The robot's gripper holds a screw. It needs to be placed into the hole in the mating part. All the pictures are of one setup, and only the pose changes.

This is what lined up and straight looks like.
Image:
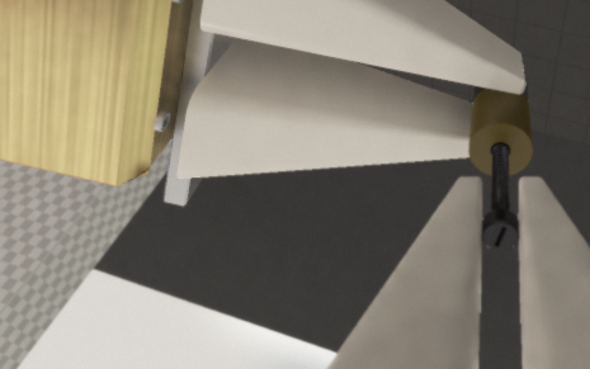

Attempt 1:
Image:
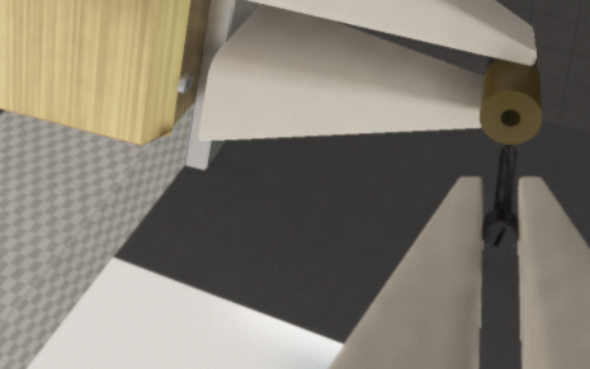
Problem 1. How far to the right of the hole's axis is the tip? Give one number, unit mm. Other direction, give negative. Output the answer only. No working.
-0.2

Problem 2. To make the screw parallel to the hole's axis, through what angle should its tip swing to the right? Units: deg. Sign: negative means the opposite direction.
-2

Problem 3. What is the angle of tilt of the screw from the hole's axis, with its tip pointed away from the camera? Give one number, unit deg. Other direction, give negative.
0

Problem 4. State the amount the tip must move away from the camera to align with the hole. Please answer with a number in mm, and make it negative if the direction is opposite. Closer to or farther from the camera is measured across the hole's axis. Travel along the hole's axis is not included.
-5.4
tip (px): (508, 151)

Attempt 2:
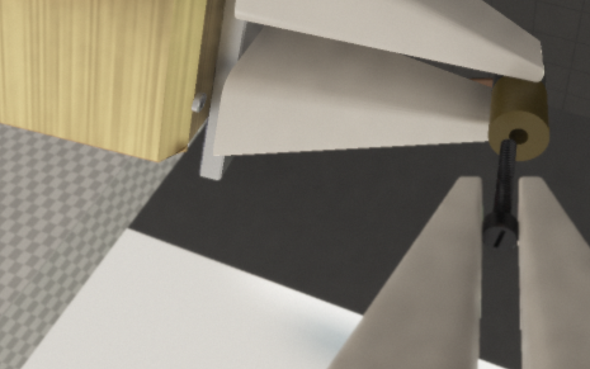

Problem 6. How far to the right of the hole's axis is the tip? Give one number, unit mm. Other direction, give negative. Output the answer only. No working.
-2.3

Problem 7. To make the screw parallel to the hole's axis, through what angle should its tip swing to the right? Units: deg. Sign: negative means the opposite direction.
-2

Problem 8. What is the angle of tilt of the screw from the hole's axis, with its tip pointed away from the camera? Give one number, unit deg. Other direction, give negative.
-3

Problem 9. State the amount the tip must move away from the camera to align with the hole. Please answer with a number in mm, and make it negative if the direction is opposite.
2.5
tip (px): (508, 144)

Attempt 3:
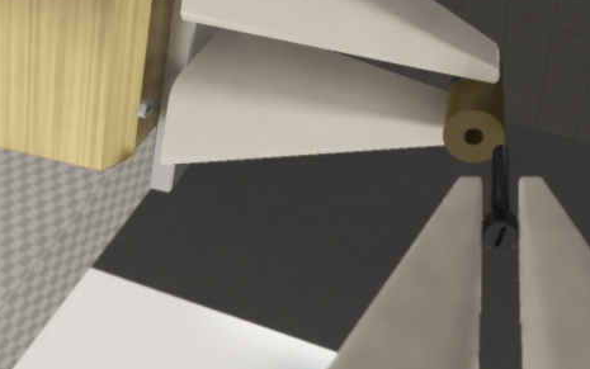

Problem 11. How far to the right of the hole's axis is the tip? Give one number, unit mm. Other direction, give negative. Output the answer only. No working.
6.6

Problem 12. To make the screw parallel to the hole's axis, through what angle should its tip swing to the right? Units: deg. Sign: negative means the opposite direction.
0

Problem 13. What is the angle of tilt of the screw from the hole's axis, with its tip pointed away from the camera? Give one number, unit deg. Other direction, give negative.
0

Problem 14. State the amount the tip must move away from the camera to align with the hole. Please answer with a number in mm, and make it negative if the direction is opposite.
-0.1
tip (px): (500, 151)

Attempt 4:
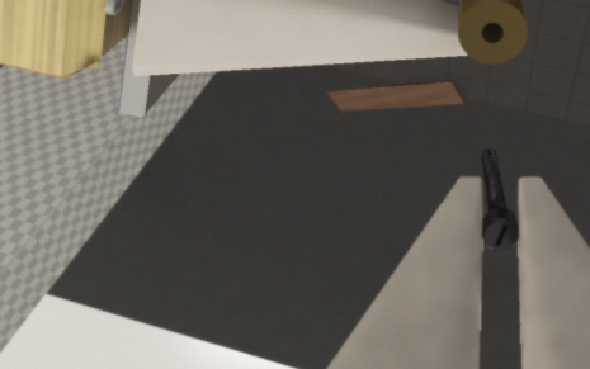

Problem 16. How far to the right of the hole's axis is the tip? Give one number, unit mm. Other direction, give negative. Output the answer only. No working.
-2.6

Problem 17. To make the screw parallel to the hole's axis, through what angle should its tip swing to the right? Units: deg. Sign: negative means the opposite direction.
3

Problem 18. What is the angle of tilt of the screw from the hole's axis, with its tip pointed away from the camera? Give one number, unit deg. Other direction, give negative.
1

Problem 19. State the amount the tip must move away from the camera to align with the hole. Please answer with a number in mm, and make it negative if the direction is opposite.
-31.4
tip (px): (489, 154)

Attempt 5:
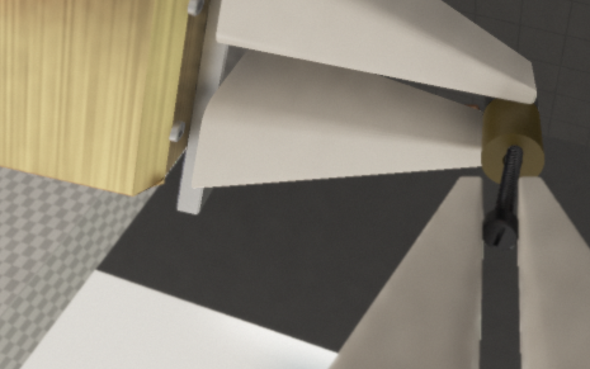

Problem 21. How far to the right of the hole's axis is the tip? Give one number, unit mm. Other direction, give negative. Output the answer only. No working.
0.7

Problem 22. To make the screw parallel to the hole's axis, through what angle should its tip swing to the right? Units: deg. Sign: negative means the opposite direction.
-8

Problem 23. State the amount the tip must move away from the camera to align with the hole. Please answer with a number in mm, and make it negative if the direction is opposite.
2.9
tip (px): (515, 151)

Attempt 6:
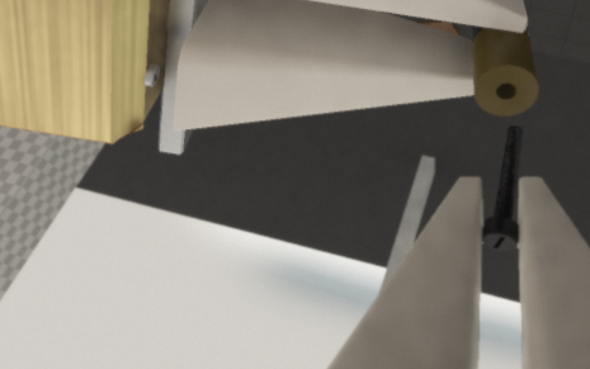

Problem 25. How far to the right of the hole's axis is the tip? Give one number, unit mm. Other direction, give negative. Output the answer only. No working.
1.1

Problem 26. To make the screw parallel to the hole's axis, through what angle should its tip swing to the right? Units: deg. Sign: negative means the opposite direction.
-12

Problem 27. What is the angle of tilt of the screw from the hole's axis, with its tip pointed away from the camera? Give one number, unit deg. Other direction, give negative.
-9

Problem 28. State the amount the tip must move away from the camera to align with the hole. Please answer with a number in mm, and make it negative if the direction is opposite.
-6.5
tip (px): (515, 130)

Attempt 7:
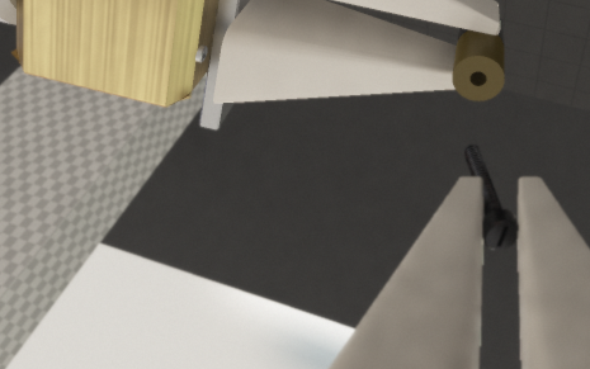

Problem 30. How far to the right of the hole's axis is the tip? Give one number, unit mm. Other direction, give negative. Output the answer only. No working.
-0.5

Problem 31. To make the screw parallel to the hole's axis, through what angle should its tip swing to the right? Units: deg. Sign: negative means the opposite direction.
15

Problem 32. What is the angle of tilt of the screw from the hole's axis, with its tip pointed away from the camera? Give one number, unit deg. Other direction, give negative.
2

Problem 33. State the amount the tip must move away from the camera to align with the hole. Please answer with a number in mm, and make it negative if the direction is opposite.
1.5
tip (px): (471, 150)
